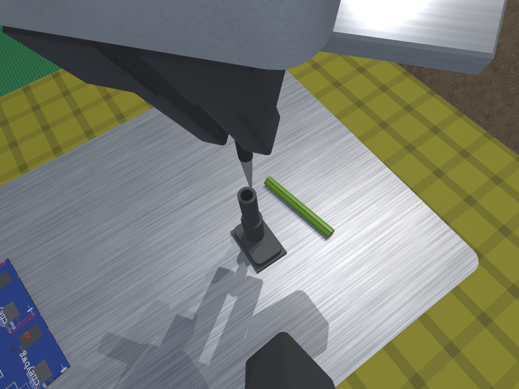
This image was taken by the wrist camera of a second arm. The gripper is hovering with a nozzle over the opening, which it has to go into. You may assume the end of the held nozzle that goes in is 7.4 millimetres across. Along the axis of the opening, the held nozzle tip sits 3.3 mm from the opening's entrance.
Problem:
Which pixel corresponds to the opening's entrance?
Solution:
[246, 195]
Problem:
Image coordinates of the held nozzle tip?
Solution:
[251, 187]
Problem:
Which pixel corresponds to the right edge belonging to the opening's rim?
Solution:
[253, 193]
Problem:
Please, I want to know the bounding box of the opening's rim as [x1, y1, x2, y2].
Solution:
[240, 189, 253, 200]
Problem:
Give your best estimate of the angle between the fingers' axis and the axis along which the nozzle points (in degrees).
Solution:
20.6°
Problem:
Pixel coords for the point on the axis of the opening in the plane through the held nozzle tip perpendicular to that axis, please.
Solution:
[246, 192]
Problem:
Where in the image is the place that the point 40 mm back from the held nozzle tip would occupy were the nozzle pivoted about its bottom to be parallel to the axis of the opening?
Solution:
[244, 152]
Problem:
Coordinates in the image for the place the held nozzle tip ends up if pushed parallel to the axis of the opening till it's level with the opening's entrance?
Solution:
[251, 190]
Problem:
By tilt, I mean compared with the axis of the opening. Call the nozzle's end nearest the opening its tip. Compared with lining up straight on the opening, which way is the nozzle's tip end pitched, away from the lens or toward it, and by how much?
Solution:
Away from the lens, 2.5°
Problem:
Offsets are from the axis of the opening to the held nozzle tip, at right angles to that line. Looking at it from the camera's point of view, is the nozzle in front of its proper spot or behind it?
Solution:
behind
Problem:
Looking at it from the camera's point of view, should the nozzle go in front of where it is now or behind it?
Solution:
front
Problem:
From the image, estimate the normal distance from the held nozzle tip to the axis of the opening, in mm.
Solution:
4.6 mm
